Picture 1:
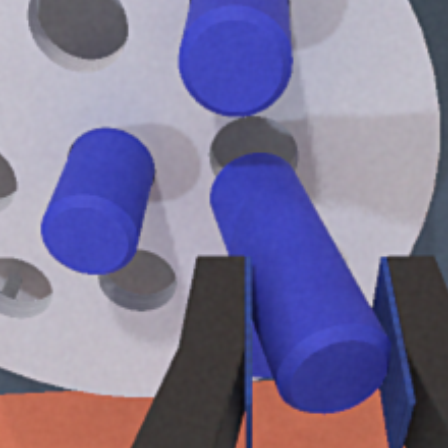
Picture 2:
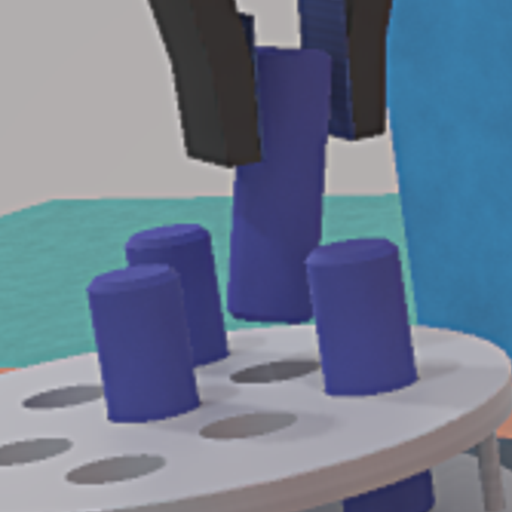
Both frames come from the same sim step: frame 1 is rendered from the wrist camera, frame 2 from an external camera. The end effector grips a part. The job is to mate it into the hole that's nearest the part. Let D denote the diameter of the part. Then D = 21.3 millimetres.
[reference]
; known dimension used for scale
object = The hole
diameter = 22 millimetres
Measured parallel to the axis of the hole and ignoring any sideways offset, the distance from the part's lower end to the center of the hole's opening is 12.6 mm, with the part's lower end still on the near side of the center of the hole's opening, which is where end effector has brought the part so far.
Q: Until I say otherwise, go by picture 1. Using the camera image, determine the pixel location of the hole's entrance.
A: (253, 157)

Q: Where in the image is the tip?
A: (252, 189)

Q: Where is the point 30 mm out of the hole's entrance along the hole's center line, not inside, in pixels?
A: (252, 224)

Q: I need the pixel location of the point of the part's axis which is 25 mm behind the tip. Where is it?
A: (280, 250)

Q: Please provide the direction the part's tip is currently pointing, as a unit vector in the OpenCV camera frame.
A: [-0.22, -0.62, 0.75]

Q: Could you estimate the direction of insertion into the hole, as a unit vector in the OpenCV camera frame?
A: [0.02, -0.63, 0.77]

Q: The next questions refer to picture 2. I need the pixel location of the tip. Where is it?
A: (270, 320)

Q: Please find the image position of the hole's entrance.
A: (275, 371)

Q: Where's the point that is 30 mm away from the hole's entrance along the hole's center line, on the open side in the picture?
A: (256, 248)

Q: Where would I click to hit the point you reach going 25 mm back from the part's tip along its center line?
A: (277, 214)

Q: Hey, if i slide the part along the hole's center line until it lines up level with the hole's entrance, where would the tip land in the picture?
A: (278, 372)

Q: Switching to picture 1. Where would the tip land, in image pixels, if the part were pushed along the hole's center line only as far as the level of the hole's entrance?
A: (253, 163)

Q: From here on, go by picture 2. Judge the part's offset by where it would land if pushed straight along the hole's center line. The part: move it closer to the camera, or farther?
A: Farther

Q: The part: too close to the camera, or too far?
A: Too close

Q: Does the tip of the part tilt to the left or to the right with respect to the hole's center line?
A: Left

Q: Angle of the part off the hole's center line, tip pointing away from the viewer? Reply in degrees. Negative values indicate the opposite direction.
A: -7
